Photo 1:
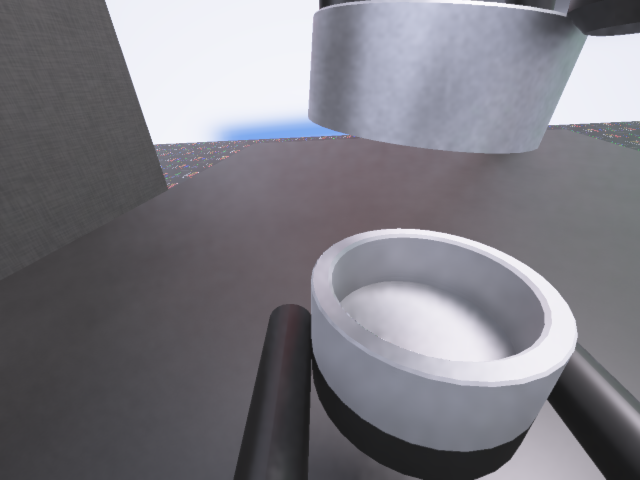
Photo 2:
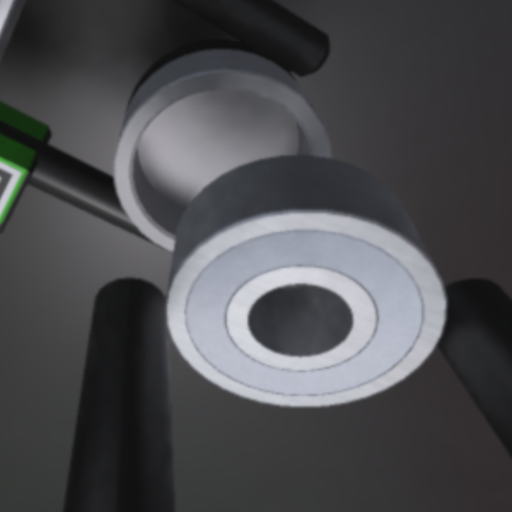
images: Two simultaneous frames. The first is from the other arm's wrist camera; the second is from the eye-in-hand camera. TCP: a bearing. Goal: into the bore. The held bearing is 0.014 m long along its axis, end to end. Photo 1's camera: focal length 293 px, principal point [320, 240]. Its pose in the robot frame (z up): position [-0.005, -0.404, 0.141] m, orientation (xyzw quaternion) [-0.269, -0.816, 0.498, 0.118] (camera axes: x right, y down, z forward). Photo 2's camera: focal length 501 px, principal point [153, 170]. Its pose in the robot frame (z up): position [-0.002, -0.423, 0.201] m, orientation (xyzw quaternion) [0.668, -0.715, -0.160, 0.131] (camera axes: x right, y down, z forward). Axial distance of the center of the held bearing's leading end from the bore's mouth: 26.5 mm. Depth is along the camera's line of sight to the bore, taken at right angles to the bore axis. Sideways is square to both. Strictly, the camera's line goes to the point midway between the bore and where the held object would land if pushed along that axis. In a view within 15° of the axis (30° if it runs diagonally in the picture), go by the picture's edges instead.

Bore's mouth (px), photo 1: [429, 278]
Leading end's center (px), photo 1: [414, 125]
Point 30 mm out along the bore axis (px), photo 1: [465, 105]
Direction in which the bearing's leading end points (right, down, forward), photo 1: [-0.08, 0.86, 0.51]
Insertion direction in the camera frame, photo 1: [0.00, 0.89, 0.46]
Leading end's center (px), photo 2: [289, 256]
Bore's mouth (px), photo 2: [221, 176]
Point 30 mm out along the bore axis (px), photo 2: [235, 270]
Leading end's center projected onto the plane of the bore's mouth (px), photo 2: [264, 175]
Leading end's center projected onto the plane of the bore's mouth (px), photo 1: [395, 257]

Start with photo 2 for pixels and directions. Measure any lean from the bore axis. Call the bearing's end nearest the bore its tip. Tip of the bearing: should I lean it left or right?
Left.

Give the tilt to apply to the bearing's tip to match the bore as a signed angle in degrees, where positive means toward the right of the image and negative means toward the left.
-5.0°

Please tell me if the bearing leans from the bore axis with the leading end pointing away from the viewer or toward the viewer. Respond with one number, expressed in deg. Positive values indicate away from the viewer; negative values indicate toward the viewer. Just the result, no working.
-0.9

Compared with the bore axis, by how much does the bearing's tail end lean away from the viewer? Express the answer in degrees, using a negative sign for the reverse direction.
0.9
